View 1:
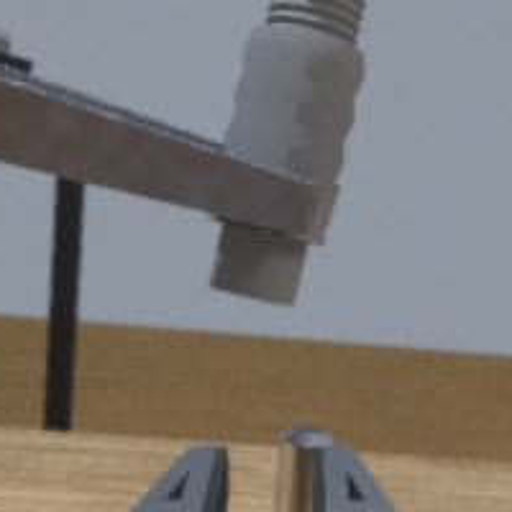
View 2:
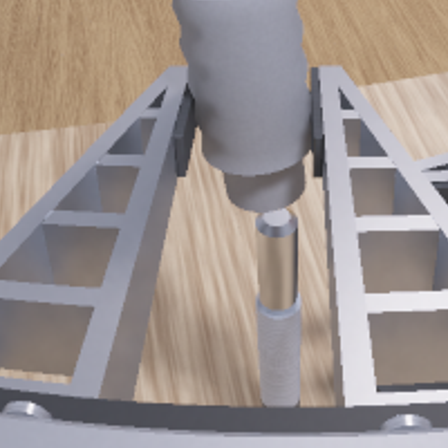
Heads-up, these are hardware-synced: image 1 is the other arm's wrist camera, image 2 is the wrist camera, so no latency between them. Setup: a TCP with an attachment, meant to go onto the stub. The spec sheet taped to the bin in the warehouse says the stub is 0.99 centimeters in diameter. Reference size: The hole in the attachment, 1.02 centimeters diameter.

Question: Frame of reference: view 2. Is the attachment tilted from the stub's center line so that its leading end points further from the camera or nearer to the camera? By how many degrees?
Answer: 6.9° nearer
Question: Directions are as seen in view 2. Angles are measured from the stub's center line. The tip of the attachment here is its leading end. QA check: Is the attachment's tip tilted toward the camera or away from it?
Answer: The tip is tilted 6.9° toward the camera.
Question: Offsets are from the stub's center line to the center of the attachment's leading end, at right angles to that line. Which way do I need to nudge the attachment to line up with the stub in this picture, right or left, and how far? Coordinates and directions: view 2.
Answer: Right, 2.0 mm
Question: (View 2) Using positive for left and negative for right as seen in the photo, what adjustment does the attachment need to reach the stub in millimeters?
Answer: -2.0 mm
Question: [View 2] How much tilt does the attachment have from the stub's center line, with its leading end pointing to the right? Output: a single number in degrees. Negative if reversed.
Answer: 6.2
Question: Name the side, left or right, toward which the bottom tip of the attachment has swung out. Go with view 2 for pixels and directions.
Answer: right
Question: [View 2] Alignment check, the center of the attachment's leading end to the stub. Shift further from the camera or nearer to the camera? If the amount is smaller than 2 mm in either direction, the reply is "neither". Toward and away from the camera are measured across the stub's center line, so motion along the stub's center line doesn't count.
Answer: further
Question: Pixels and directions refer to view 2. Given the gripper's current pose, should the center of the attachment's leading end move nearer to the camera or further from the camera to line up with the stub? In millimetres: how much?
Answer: 12.7 mm further
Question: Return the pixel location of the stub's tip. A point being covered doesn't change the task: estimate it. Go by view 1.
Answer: (308, 429)
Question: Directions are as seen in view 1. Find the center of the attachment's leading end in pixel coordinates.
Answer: (251, 296)
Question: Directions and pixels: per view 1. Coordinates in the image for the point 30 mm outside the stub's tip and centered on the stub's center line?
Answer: (324, 263)
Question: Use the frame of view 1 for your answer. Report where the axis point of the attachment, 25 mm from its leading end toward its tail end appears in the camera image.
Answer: (282, 158)
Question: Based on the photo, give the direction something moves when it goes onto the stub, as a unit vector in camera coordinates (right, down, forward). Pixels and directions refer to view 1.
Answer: [-0.10, 0.98, 0.17]
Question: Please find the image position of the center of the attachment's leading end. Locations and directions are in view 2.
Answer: (266, 187)
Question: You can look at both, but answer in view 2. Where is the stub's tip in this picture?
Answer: (276, 216)
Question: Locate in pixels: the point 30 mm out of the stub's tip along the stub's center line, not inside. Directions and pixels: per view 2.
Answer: (274, 116)
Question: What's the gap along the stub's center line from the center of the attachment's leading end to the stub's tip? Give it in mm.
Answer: 22.6 mm
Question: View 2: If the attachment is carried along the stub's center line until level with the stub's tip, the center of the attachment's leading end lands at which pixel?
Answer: (268, 259)
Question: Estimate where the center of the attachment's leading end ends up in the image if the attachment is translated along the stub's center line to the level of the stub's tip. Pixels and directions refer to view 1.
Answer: (240, 418)
